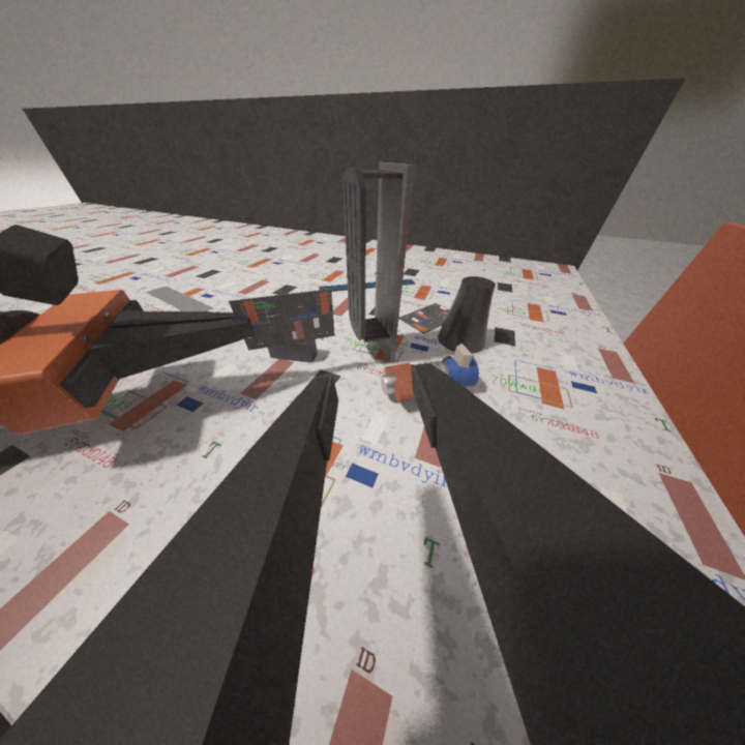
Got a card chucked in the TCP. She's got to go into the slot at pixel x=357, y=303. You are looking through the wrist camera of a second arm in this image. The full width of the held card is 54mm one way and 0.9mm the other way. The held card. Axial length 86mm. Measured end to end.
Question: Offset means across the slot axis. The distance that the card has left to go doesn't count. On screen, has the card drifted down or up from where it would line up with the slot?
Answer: Down

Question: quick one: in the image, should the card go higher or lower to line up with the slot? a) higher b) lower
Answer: a

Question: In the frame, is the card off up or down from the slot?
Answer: down
